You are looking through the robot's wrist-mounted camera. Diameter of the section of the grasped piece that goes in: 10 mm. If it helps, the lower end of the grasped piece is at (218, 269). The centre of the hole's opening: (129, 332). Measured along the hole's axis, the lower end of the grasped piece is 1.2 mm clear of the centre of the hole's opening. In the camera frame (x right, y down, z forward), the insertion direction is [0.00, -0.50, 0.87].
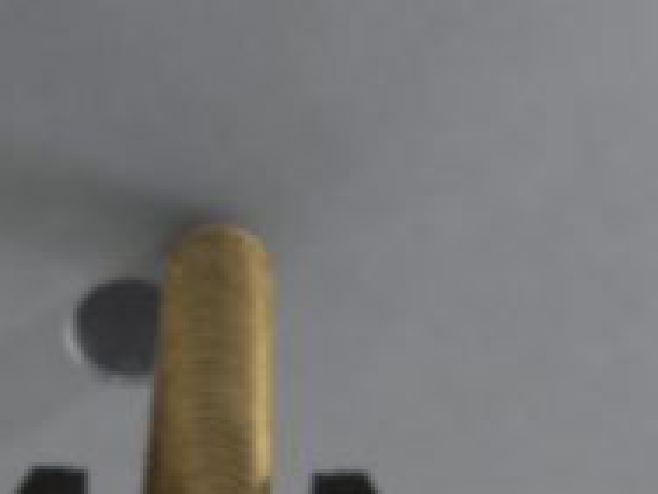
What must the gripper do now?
Move the grasped piece 8.2 mm to the left and 8.0 mm further from the camera. Then push it straight in.
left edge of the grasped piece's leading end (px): (167, 267)
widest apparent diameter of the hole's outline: 114 px
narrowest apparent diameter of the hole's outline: 97 px
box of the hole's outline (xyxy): [72, 283, 185, 380]
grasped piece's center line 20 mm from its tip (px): (212, 379)
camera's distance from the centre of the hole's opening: 18.5 cm
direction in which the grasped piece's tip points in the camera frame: [0.02, -0.47, 0.88]
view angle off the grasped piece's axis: 28°
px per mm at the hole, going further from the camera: 8.9
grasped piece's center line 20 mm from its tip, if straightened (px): (218, 385)
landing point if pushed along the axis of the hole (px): (218, 263)
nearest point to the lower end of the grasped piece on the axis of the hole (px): (128, 339)
